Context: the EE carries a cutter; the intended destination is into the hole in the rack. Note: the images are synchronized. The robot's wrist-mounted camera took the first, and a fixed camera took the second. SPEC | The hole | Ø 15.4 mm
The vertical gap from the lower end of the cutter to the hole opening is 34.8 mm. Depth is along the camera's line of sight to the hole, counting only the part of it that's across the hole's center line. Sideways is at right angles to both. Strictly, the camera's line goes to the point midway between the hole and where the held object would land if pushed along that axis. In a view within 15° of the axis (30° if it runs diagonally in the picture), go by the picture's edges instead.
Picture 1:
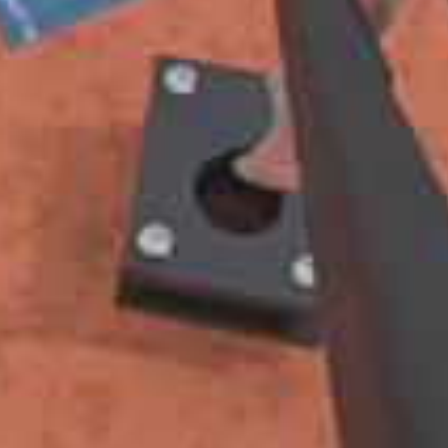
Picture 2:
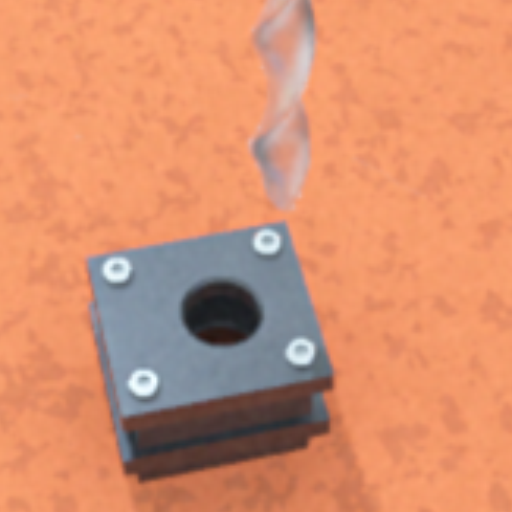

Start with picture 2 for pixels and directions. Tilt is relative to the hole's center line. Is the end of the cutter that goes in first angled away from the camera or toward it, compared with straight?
toward
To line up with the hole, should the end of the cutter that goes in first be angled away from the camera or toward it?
away
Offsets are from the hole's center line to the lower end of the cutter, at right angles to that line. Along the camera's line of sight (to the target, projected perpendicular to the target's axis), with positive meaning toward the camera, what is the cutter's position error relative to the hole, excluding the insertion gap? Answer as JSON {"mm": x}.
{"mm": -4.7}
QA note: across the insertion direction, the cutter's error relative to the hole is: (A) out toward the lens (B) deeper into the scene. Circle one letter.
B
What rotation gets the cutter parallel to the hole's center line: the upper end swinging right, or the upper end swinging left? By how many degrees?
1° right
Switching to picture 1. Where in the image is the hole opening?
(240, 190)
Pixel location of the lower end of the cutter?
(272, 171)
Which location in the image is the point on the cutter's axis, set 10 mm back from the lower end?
(284, 144)
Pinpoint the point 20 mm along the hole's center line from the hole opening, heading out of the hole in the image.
(255, 143)
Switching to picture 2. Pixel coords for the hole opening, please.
(222, 311)
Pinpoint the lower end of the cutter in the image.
(278, 187)
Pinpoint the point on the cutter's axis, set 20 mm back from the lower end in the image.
(280, 118)
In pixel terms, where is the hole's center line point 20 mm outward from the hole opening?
(223, 251)
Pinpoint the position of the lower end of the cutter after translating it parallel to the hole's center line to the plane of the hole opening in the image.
(272, 293)
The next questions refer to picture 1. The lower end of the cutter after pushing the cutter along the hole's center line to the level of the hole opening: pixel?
(243, 250)
